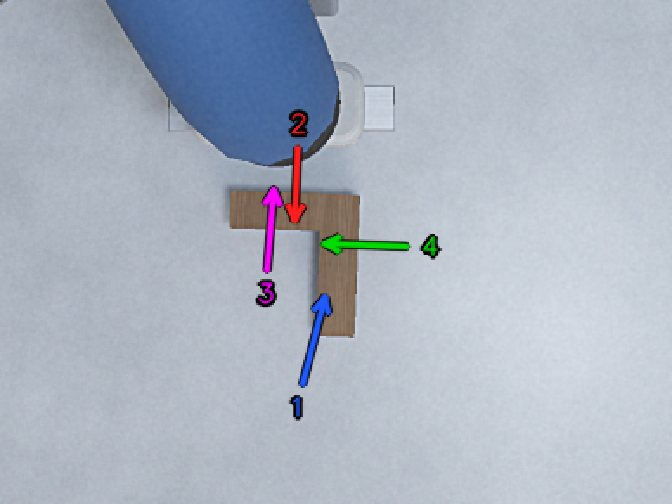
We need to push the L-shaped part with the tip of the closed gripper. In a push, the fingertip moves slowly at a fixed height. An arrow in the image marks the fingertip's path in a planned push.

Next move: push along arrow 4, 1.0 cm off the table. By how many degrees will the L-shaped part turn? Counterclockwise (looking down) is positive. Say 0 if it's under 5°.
0

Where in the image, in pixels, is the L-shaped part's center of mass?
(314, 243)

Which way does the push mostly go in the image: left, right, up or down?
left

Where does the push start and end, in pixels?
From (406, 246) to (324, 243)
